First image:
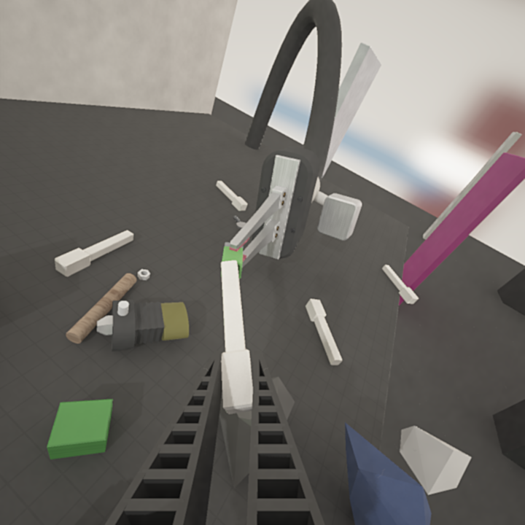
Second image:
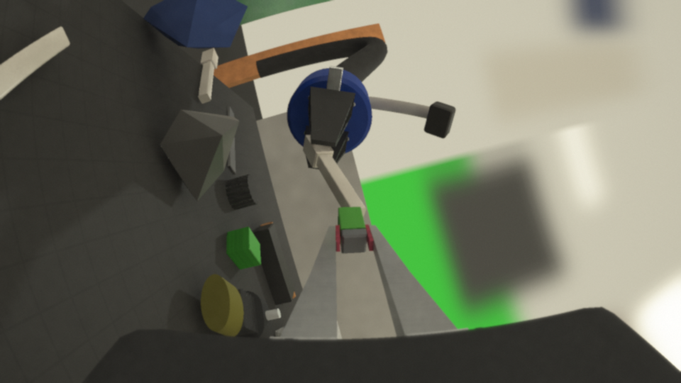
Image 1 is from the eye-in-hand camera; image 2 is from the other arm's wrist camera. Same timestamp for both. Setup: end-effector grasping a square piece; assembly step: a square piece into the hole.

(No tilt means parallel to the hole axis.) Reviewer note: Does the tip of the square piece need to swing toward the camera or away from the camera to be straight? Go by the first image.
The tip needs to swing 18° away from the camera.

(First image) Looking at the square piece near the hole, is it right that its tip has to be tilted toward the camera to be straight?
No

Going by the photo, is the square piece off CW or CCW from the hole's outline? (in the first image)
It's off 10° CCW.

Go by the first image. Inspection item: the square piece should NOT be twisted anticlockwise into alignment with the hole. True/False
True

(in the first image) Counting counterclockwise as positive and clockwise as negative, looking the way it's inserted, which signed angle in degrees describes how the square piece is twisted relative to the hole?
10°

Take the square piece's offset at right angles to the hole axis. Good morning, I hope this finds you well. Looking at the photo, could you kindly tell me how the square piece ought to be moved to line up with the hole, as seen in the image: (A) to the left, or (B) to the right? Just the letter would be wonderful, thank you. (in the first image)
B

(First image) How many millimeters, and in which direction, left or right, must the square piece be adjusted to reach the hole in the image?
1.5 mm, right

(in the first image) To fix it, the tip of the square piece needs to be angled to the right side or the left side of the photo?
It needs to be angled to the right side.

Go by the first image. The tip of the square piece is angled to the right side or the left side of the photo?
It is angled to the left side.

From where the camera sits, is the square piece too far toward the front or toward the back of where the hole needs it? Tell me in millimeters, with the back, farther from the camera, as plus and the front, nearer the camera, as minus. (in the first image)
-5.1 mm

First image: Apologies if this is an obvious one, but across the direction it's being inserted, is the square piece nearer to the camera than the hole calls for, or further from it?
nearer
